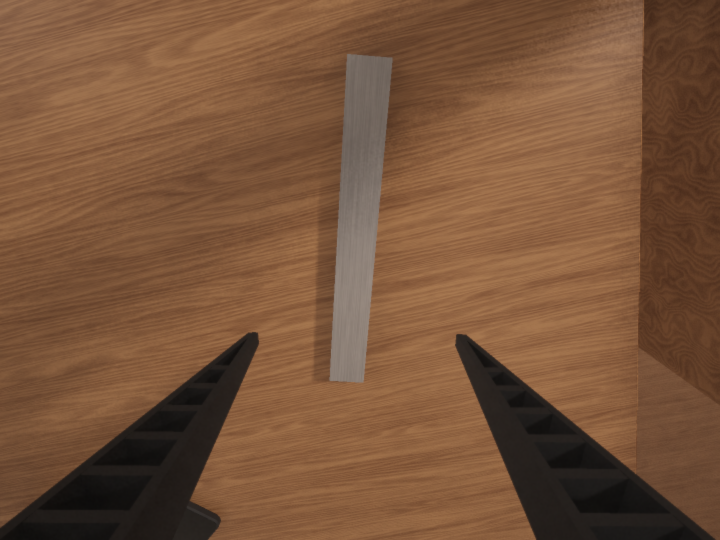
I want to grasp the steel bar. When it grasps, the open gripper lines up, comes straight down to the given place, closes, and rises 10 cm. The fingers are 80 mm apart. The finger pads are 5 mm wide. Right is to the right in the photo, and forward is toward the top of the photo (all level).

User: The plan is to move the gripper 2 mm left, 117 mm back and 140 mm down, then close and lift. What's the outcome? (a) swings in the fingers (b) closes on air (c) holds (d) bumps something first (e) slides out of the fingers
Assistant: a

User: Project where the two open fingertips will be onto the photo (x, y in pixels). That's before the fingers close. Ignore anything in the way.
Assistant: [310, 376] and [401, 377]

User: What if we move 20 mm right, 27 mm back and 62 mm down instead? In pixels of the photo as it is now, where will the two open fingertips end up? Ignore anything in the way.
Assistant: [323, 326] and [458, 327]

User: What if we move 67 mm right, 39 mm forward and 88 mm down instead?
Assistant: [402, 207] and [535, 208]
